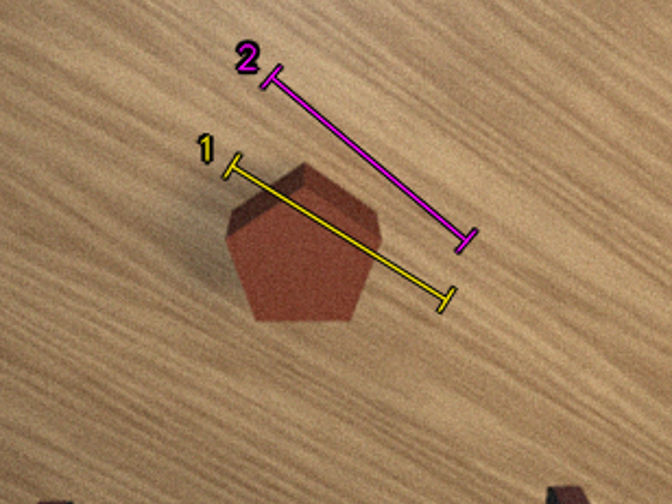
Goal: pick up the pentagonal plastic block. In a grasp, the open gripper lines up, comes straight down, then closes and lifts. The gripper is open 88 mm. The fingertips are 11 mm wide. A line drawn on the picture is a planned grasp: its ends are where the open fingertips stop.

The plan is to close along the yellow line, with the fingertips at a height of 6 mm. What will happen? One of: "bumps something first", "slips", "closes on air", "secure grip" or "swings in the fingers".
secure grip
